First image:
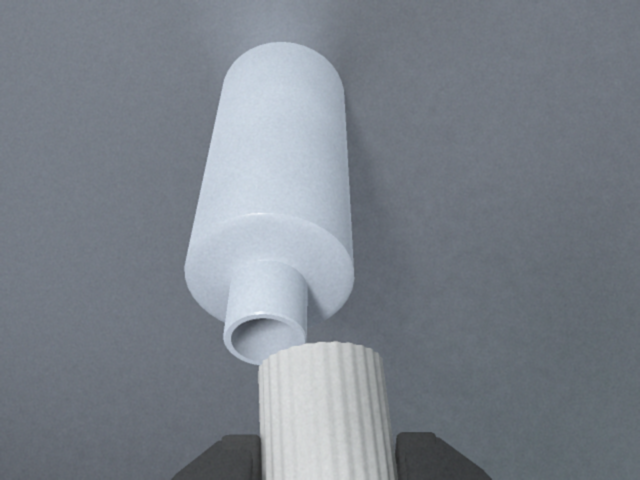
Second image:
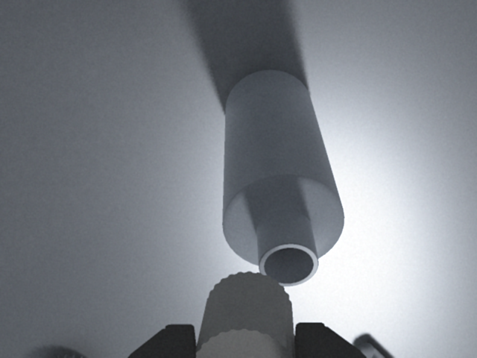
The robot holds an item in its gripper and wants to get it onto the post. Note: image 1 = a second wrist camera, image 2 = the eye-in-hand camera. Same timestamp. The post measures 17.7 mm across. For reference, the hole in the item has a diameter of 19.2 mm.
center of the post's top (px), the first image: [265, 340]
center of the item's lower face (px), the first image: [320, 367]
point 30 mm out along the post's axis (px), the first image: [255, 470]
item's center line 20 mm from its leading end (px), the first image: [329, 472]
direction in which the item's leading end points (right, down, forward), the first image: [-0.07, -0.84, 0.54]
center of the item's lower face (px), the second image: [249, 309]
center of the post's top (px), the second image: [288, 266]
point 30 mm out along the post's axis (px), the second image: [300, 353]
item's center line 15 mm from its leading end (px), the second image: [246, 343]
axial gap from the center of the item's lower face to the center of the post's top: 11.3 mm
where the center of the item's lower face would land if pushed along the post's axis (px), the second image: [248, 280]
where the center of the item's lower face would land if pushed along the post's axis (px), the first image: [320, 323]

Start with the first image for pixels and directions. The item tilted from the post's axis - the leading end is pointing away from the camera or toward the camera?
toward

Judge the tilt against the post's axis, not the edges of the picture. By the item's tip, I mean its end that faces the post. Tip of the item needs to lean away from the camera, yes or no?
Yes

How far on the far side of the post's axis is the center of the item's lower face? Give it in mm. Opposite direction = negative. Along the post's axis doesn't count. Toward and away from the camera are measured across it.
-6.1

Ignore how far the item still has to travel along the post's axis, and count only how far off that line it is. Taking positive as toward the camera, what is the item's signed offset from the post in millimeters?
+6.1 mm

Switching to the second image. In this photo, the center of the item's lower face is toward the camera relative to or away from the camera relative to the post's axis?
away
